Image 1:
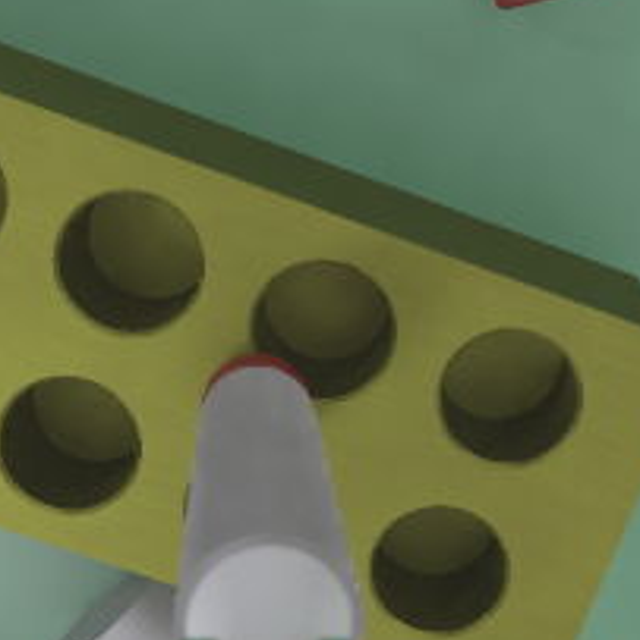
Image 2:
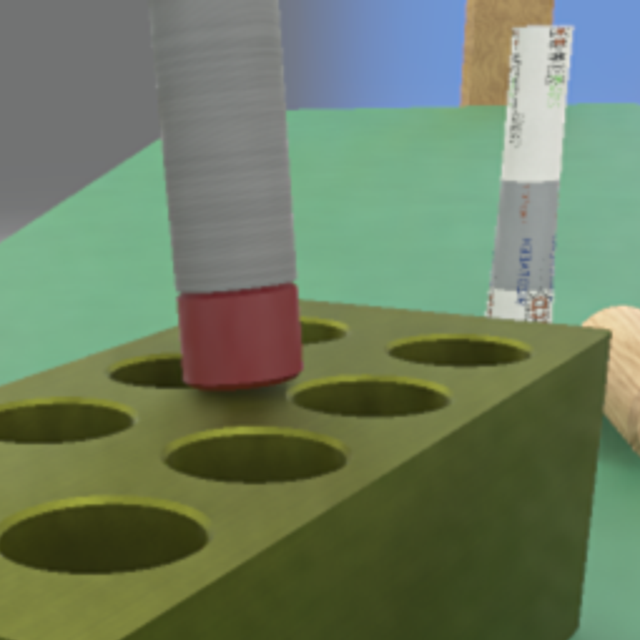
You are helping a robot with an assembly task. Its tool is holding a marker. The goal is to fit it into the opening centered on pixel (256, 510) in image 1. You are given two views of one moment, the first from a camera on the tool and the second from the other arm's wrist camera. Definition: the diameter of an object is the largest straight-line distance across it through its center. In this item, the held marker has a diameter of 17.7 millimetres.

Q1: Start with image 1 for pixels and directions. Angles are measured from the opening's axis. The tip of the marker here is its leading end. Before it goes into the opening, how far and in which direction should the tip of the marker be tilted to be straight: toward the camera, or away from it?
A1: 6.9° toward the camera

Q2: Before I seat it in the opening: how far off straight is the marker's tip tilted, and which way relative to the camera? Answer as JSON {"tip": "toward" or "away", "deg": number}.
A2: {"tip": "away", "deg": 6.9}

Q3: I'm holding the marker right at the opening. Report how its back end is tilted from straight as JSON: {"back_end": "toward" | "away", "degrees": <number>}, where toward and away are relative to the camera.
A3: {"back_end": "toward", "degrees": 6.9}

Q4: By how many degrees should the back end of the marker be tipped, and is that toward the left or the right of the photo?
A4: 3.7°, toward the left.

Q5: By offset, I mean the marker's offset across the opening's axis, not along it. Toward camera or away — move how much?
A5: 18.1 mm away from the camera.
